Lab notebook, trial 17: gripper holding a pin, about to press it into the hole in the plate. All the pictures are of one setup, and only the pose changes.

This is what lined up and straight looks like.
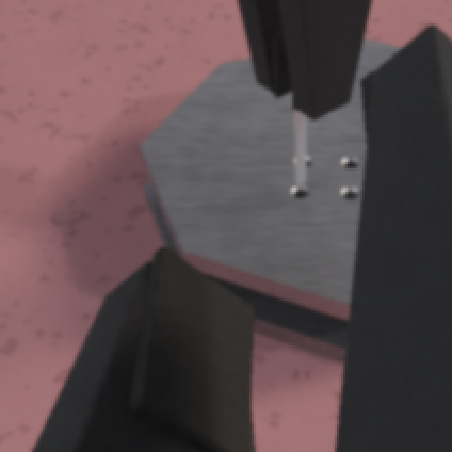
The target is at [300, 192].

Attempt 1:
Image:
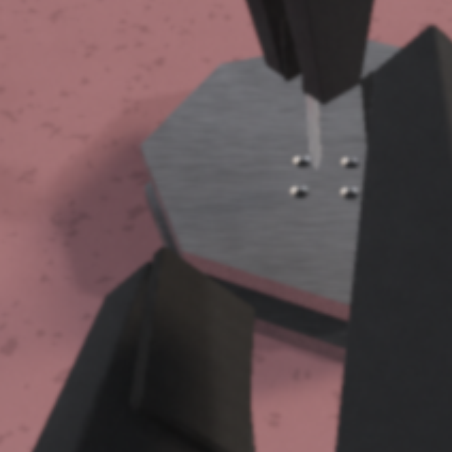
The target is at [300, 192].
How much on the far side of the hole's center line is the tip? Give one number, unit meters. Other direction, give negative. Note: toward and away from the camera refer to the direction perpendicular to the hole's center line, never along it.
0.004
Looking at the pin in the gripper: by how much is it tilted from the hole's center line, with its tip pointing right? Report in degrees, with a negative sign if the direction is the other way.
3

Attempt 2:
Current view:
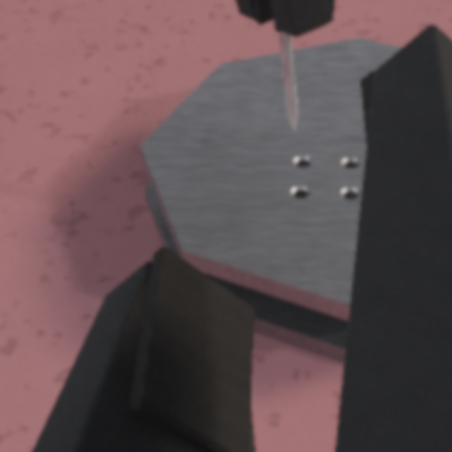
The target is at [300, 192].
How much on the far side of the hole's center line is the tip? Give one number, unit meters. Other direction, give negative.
0.002
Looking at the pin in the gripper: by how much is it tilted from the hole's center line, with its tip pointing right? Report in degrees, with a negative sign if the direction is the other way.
5

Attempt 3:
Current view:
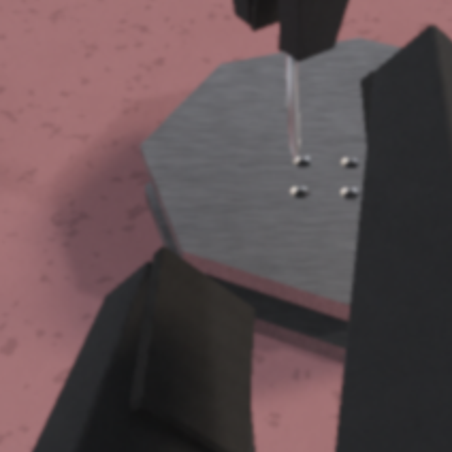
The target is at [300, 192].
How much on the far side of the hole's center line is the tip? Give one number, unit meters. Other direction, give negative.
-0.005
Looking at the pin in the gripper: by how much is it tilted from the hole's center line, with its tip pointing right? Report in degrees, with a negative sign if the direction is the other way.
2

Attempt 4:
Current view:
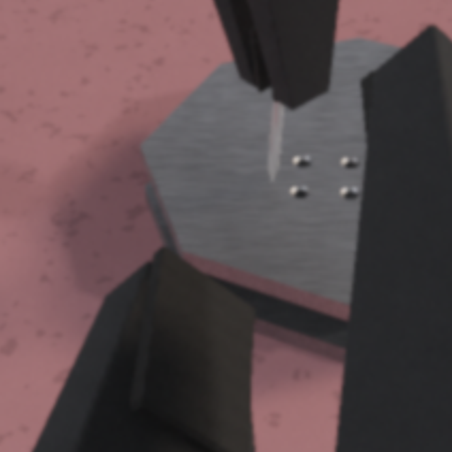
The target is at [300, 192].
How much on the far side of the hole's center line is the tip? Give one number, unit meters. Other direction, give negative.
0.005
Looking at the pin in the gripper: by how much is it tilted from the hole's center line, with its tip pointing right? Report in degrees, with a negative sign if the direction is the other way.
-5

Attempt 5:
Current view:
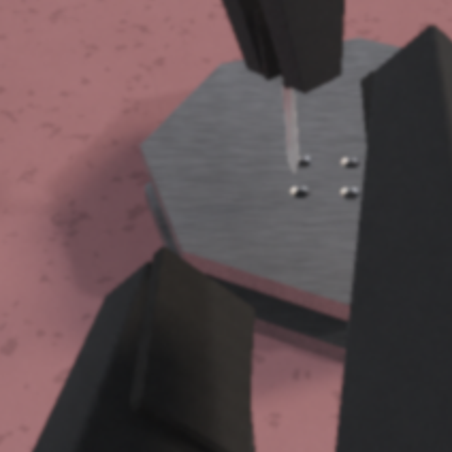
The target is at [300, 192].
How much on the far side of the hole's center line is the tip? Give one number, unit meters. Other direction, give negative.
-0.002
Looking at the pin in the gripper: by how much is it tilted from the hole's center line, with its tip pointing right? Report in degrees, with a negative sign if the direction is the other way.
3

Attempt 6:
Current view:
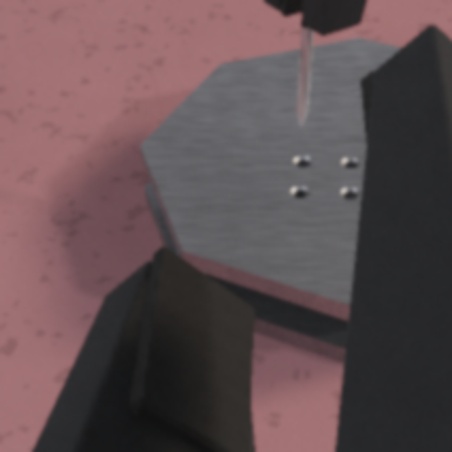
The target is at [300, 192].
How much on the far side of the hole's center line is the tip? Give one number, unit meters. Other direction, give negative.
-0.002
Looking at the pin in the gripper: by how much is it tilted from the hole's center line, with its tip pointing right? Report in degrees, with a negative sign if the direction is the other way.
-4

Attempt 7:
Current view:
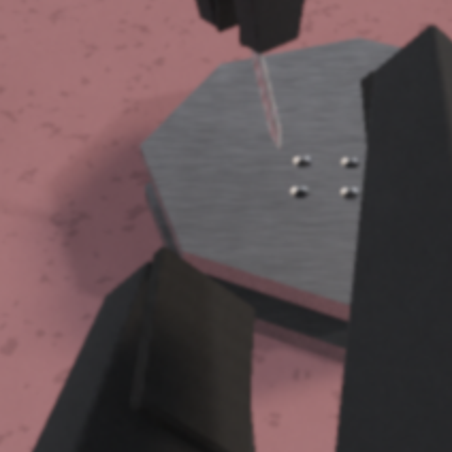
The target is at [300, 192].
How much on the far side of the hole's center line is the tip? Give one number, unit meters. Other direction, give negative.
-0.005
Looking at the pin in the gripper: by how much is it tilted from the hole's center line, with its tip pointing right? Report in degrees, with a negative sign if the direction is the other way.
12
